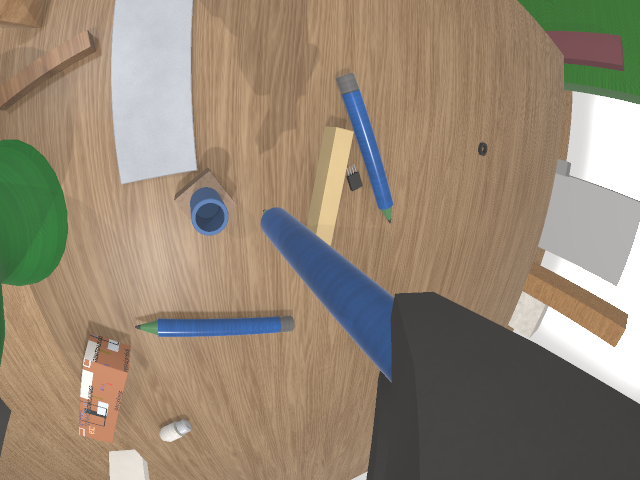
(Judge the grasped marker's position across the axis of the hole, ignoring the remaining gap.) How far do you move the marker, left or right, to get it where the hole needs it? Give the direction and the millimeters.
29.9 mm left
